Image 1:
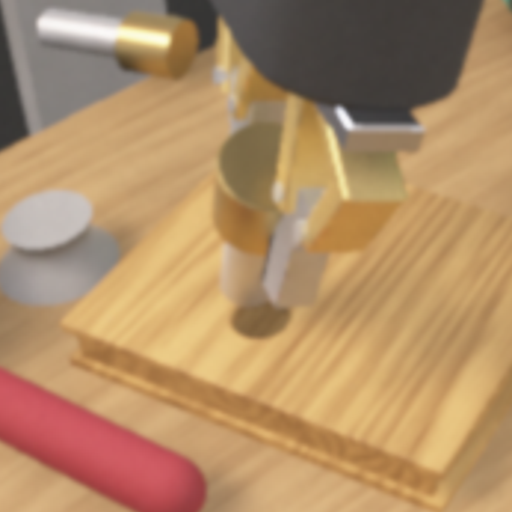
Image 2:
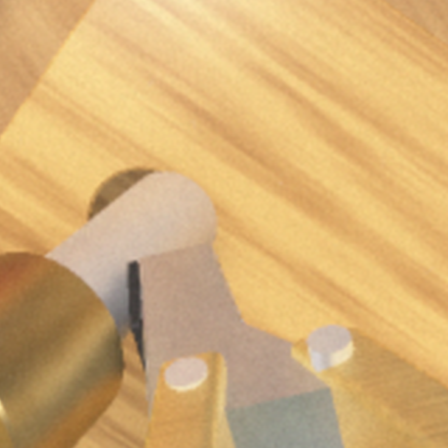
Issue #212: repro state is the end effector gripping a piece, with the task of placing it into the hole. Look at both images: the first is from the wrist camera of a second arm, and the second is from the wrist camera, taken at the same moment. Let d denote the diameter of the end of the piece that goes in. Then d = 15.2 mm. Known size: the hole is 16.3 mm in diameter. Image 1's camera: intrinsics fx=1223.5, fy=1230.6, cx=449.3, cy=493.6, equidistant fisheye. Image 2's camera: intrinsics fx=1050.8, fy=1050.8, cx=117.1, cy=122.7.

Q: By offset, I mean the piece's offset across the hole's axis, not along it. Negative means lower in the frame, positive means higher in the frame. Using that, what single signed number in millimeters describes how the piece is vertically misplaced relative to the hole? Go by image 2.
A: +3.1 mm

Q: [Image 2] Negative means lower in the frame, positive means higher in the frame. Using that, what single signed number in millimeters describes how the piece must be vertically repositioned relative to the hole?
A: -3.1 mm
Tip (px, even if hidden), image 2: [177, 212]
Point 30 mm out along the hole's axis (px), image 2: [134, 277]
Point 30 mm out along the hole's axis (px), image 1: [251, 232]
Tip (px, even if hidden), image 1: [246, 285]
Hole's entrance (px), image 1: [260, 317]
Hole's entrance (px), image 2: [140, 219]
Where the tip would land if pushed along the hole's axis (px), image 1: [249, 304]
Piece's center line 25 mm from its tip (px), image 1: [254, 244]

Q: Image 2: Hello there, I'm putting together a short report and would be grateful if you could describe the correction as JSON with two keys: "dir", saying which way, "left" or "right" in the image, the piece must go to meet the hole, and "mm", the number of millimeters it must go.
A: {"dir": "left", "mm": 6.0}

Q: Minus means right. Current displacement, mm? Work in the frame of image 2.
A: -6.0 mm
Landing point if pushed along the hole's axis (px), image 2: [177, 201]
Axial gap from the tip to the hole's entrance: 6.9 mm
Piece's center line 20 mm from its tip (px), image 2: [120, 265]
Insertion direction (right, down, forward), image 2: [0.05, -0.18, 0.98]

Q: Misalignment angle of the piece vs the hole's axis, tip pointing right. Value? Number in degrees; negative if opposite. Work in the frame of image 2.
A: 24

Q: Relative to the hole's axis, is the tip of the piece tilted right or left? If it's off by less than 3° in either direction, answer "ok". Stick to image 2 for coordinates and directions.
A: Right

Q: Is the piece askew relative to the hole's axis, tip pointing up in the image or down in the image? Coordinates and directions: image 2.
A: Up

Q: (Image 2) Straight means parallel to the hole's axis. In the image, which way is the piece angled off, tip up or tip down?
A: Tip up

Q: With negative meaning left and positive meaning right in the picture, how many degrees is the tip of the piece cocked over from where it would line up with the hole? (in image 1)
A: -7°

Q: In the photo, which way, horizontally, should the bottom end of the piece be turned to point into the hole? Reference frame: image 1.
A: Right
